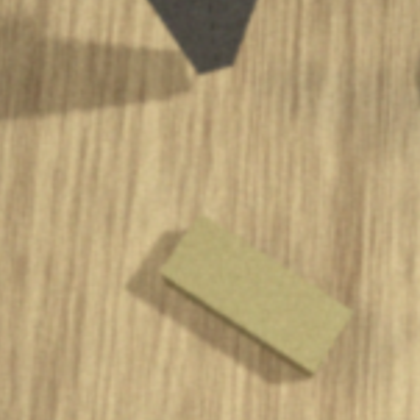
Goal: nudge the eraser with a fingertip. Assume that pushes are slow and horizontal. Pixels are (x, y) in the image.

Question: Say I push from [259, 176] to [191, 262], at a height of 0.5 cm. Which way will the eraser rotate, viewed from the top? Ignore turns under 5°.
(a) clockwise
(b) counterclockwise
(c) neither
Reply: b
